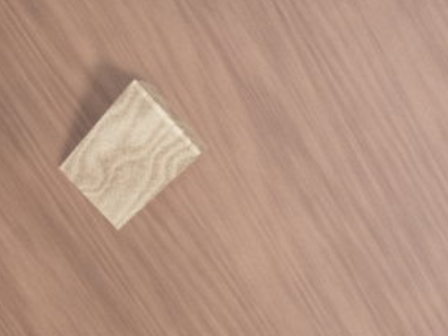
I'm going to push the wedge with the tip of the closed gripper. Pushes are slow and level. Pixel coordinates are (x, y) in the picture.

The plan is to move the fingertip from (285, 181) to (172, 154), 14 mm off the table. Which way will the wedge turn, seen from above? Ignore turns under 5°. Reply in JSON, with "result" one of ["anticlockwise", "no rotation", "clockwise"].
{"result": "anticlockwise"}
